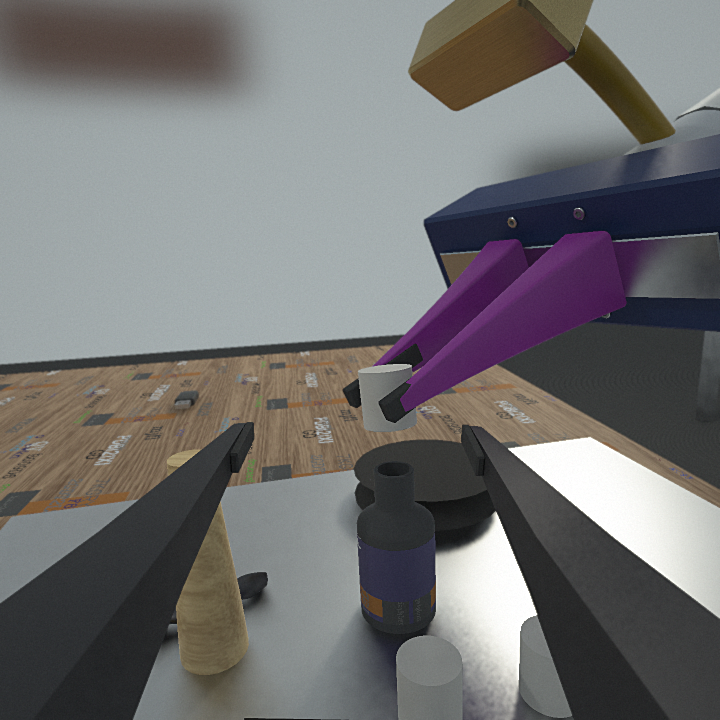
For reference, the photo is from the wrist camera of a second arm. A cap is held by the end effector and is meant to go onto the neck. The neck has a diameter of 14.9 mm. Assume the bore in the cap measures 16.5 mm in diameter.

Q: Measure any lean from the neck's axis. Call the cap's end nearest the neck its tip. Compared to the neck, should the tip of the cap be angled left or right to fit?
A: Left.
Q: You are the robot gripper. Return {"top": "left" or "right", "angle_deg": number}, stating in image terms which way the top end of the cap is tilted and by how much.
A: {"top": "left", "angle_deg": 4}
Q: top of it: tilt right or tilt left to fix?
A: right
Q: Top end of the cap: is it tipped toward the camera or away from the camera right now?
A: away
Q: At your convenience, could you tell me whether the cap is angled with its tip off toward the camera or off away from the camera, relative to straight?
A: Toward
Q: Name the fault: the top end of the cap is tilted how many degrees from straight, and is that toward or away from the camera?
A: 6 degrees away from the camera
